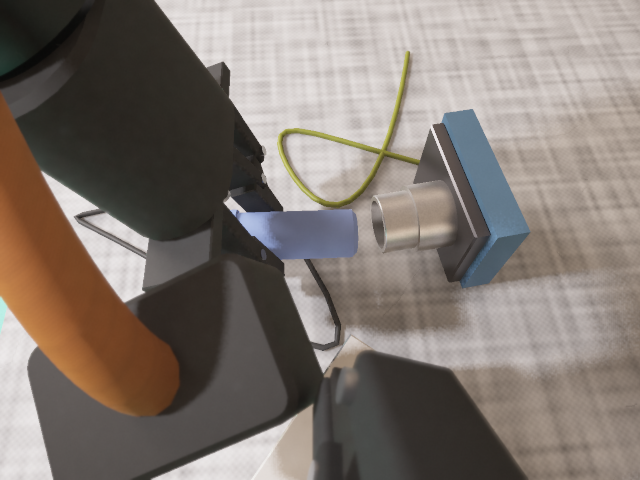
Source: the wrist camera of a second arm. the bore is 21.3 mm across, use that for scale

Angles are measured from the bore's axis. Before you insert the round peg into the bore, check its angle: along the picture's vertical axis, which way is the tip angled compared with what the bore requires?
Down
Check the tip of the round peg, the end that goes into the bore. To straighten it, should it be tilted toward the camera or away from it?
Away from it
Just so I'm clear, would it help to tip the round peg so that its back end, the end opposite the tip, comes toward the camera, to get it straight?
Yes
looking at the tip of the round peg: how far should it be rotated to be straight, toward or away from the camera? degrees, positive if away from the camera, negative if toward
+3°
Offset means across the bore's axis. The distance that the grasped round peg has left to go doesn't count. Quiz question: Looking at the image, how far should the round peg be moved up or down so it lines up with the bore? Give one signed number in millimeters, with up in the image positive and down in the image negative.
+2 mm
